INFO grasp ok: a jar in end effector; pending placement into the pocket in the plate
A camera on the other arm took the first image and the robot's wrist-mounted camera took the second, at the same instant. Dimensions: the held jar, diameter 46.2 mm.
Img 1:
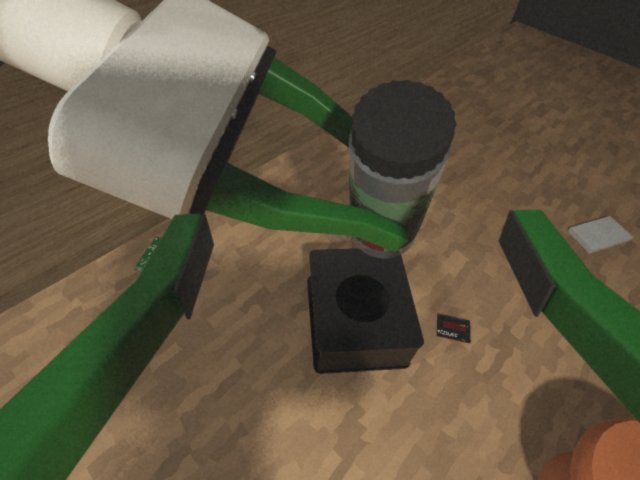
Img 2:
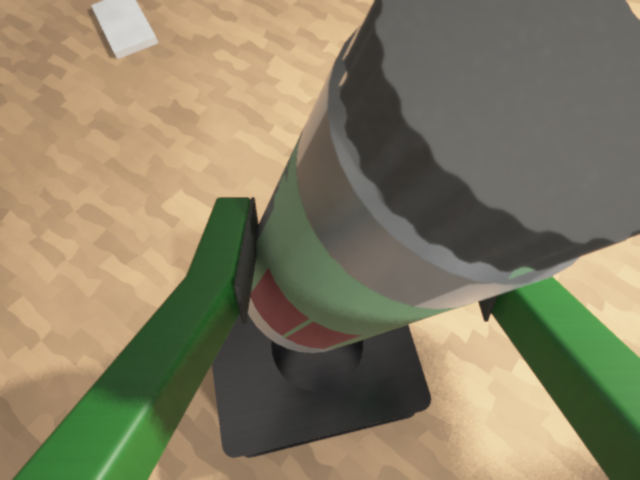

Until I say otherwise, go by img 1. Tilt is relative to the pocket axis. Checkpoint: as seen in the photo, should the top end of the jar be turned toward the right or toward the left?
right
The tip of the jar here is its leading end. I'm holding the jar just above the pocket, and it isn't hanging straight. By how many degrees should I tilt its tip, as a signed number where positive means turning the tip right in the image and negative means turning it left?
-2.5°
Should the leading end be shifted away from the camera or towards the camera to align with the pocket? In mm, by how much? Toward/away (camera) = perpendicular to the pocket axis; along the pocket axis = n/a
away, 0.2 mm
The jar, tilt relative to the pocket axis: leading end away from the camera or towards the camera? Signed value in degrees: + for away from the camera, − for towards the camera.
18.4
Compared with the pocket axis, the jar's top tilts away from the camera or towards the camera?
towards
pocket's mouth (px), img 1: (362, 297)
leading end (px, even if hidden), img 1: (383, 227)
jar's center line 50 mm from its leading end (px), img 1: (390, 191)
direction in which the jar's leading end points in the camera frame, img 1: [0.06, 0.38, 0.92]
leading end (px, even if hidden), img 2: (308, 282)
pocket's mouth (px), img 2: (317, 342)
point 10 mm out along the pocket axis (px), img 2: (316, 338)
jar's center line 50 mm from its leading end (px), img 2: (363, 233)
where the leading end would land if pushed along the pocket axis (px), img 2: (317, 343)
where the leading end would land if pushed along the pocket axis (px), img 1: (362, 297)
